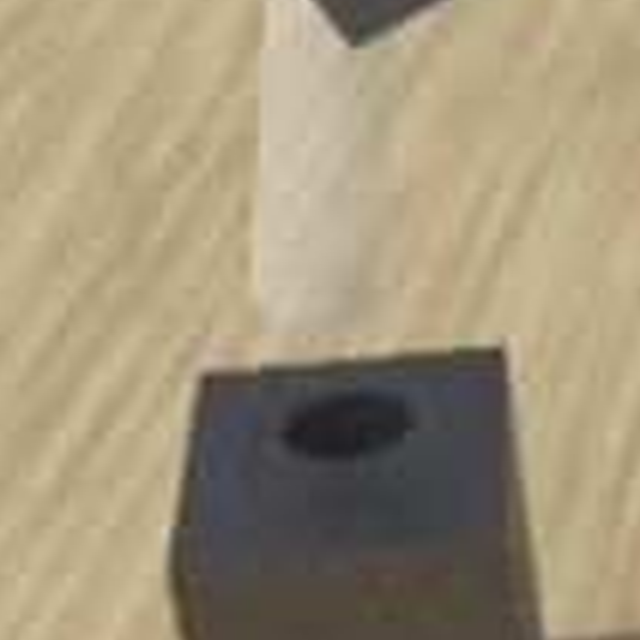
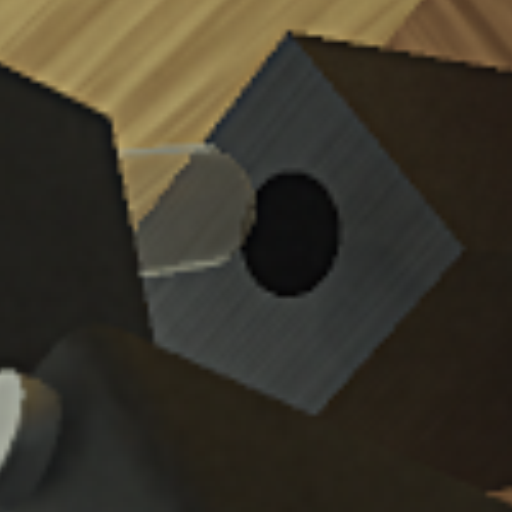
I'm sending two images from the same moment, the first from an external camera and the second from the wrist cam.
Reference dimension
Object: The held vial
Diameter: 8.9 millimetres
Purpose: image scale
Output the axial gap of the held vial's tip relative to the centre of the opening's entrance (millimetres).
10 mm
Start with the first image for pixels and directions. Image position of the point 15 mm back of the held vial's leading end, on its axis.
(328, 114)
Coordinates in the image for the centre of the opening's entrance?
(347, 425)
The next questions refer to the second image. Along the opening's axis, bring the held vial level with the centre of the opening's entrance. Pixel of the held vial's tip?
(294, 212)
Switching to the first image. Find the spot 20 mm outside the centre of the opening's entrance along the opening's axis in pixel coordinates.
(306, 185)
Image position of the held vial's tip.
(316, 301)
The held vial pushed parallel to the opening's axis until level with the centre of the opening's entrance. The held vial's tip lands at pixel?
(336, 416)
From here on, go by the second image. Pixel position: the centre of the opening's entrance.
(289, 234)
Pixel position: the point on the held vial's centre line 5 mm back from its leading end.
(167, 209)
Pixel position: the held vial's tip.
(206, 205)
